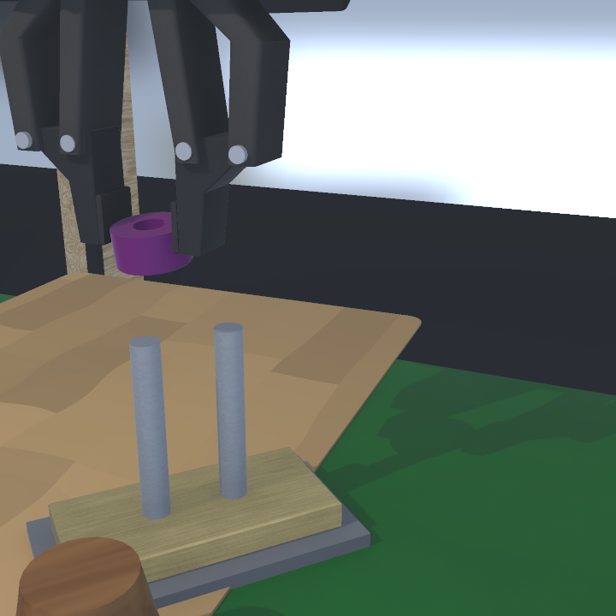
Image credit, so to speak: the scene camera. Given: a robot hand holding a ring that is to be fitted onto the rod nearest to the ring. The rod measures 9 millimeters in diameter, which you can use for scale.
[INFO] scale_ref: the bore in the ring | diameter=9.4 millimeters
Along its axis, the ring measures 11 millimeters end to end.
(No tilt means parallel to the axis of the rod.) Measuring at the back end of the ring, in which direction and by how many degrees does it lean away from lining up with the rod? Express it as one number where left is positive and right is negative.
+5.2°
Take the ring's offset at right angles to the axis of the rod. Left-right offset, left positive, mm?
-4.4 mm
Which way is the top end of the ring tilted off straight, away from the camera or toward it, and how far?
Toward the camera, 4.7 degrees
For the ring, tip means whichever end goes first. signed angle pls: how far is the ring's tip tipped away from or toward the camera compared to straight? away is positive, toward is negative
+4.7°
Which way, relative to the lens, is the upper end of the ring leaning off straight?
Toward the lens
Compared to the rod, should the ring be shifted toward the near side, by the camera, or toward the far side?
Toward the near side, 3.1 mm.
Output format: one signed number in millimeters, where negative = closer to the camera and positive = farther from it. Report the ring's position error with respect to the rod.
3.1
